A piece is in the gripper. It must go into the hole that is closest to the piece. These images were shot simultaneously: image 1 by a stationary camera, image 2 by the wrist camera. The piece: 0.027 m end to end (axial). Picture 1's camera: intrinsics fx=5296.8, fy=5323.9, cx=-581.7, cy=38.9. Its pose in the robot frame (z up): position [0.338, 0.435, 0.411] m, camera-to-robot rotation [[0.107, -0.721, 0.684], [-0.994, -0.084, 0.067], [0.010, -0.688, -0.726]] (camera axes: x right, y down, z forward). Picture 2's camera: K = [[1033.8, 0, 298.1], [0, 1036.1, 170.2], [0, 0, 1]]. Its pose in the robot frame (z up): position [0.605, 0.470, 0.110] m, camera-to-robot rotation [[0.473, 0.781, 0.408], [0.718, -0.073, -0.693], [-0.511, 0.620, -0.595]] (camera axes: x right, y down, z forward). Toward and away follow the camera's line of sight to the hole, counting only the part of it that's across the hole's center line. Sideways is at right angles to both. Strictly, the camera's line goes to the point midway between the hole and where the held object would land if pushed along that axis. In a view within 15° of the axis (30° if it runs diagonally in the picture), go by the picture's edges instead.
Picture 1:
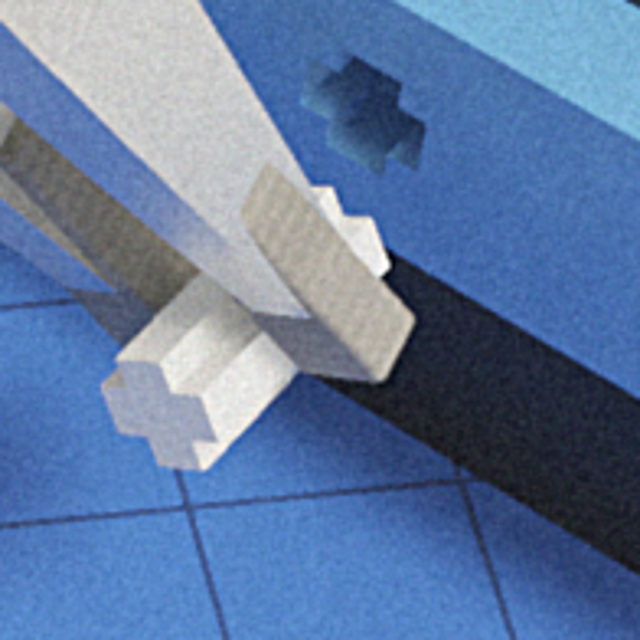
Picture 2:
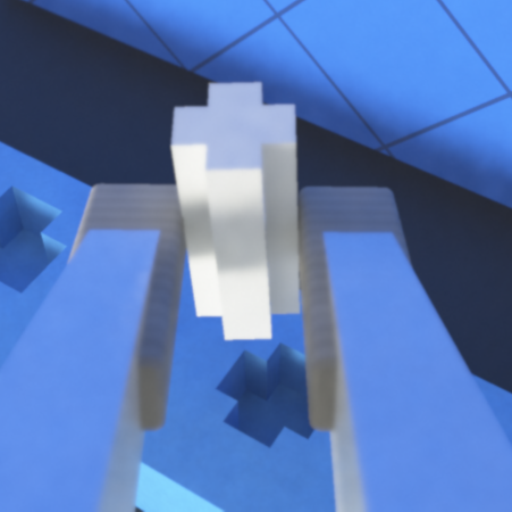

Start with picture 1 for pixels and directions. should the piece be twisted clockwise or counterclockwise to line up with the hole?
clockwise

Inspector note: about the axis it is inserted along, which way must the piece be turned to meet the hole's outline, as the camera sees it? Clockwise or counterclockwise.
clockwise

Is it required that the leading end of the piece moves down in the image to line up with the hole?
no

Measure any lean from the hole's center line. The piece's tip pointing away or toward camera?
away
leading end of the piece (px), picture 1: [328, 239]
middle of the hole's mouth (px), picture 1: [362, 113]
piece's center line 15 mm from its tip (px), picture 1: [237, 333]
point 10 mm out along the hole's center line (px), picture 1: [301, 175]
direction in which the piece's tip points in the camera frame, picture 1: [0.64, -0.54, 0.55]
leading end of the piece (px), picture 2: [248, 296]
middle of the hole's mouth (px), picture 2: [275, 393]
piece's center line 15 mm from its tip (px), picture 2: [241, 210]
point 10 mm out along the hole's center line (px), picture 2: [275, 345]
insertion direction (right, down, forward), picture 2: [-0.02, 0.68, 0.73]
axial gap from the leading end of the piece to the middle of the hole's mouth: 12.6 mm
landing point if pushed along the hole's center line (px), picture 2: [250, 357]
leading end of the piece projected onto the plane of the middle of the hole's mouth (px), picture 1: [406, 161]

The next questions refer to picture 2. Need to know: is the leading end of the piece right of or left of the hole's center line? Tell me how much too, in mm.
2.9 mm left

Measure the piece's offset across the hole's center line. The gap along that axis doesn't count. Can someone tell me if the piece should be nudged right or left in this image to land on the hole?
It should be nudged right.
